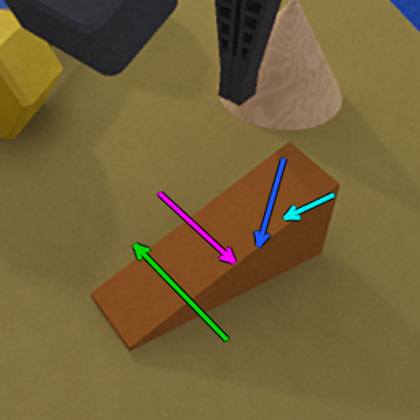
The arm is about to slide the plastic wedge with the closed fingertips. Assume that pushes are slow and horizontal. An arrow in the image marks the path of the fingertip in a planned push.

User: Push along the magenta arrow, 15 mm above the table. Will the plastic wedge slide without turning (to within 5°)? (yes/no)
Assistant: no
